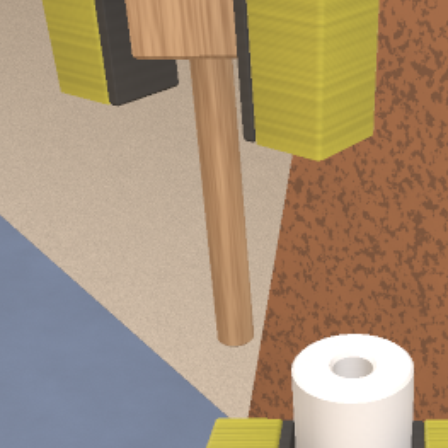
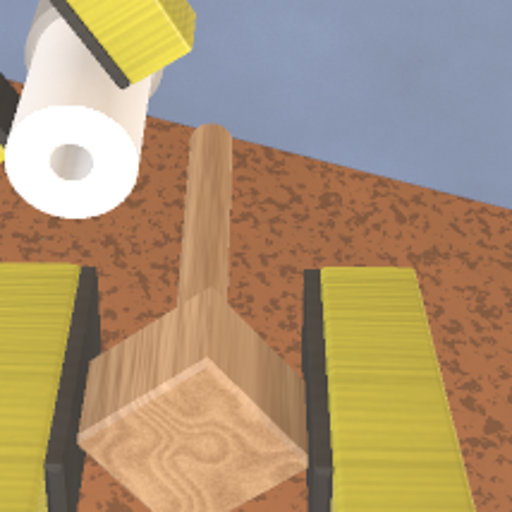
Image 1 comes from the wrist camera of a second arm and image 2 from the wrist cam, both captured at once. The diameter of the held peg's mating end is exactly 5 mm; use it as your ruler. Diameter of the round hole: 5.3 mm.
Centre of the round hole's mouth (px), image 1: (352,364)
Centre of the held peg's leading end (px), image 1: (236,338)
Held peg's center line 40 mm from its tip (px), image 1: (209,46)
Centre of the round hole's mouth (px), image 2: (70,165)
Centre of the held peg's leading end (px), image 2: (211,140)
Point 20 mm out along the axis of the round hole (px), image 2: (48,267)
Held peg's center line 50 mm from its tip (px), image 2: (193,449)
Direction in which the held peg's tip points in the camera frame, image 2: [0.02, -0.48, 0.87]
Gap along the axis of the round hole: 0 mm
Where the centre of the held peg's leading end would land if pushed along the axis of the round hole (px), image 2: (211,139)
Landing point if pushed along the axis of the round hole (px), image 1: (236,339)

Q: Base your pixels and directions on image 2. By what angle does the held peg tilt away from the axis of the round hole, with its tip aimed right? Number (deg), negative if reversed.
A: 0

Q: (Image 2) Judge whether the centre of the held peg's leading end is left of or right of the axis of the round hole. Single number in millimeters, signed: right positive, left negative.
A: 16

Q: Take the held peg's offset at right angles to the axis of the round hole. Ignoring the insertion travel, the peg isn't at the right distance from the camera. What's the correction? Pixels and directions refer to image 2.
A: Move it farther from the camera.

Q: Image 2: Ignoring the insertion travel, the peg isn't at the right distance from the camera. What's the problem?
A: It's too close to the camera.

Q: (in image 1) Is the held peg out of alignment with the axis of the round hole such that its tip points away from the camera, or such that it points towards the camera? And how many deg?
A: 0°

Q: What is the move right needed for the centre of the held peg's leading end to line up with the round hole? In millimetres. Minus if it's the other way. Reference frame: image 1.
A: 15
